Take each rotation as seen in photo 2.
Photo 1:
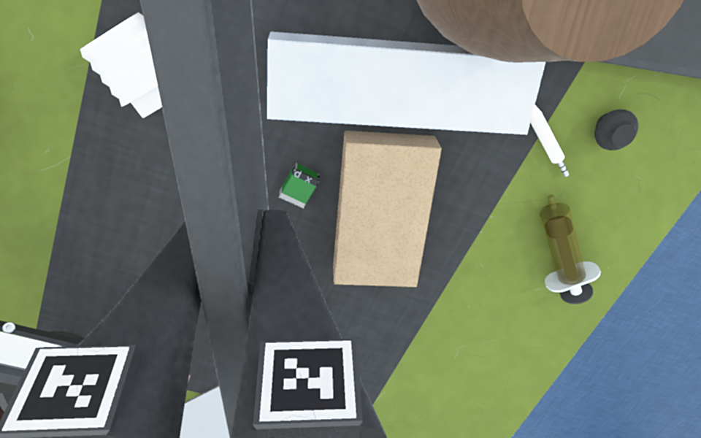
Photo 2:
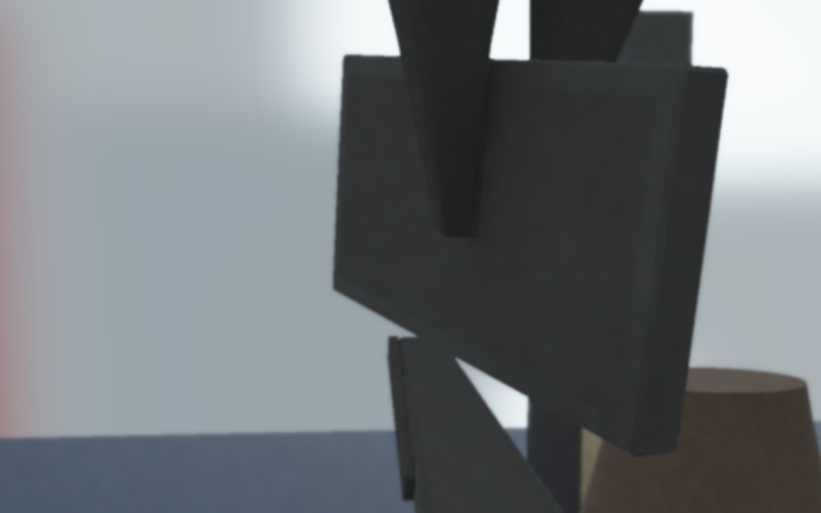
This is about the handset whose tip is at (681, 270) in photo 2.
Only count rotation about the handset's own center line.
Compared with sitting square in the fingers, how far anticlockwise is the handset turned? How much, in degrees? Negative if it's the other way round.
0
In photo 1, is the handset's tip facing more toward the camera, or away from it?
away
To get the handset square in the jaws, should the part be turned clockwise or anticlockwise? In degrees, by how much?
0°
